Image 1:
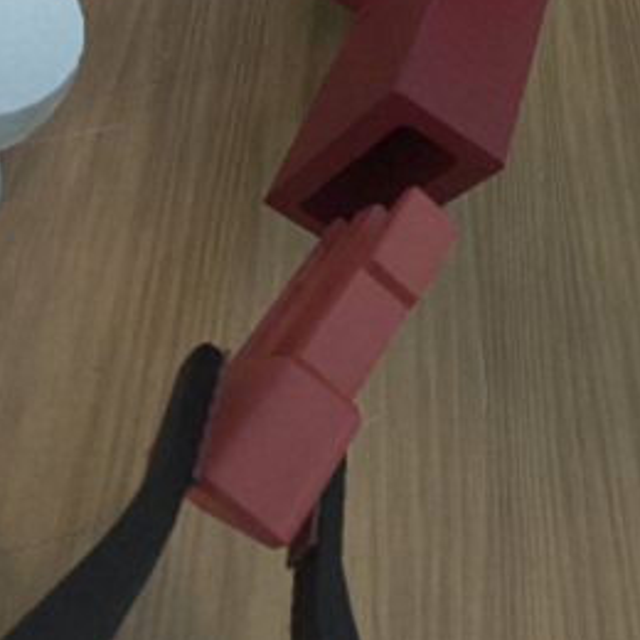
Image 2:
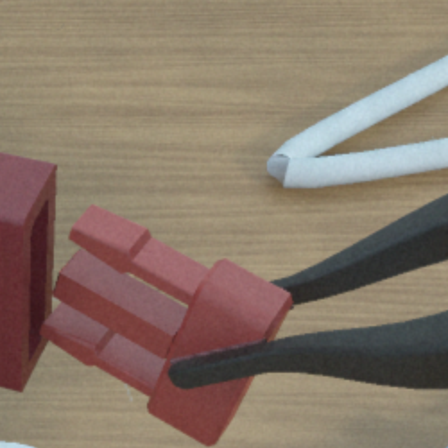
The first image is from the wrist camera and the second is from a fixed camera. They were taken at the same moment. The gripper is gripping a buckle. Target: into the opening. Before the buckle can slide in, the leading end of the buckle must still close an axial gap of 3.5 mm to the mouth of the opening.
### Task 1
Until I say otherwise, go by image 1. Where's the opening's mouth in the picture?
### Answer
(371, 185)
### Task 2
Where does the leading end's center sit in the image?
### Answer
(391, 224)
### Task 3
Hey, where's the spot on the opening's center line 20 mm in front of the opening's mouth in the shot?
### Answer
(317, 320)
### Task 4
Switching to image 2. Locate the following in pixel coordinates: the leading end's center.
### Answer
(64, 271)
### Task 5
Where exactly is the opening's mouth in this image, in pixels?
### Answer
(38, 283)
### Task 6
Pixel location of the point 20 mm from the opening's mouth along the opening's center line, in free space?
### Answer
(146, 309)
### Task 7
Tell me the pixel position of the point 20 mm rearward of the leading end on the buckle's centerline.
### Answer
(161, 326)
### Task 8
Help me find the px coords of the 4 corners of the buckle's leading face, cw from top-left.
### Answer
(93, 202), (58, 311), (38, 335), (71, 226)
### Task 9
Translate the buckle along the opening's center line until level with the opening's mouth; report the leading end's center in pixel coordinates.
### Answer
(46, 267)
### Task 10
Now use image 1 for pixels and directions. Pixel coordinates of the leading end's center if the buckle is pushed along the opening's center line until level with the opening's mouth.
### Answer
(399, 203)
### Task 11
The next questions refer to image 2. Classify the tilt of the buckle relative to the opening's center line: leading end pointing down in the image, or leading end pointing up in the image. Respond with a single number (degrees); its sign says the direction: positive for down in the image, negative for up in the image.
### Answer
-15
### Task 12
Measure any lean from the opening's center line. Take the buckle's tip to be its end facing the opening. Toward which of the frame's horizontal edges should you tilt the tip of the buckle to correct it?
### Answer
Toward the bottom edge
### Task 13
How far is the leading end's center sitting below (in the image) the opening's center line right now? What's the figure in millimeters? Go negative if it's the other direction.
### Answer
-3.1
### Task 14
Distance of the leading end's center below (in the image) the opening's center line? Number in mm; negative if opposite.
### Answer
-3.1
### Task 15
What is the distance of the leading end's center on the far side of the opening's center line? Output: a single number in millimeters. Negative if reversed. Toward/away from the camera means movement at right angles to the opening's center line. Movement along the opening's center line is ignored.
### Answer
3.4
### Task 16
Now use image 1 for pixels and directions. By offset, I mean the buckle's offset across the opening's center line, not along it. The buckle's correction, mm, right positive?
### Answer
-4.3 mm
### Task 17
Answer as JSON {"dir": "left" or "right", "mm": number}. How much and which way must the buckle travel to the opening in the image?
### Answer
{"dir": "left", "mm": 4.3}
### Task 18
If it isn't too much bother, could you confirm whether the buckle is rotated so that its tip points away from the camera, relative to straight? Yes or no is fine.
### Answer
No
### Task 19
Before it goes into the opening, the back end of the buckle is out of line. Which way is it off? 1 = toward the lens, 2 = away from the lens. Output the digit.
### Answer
2
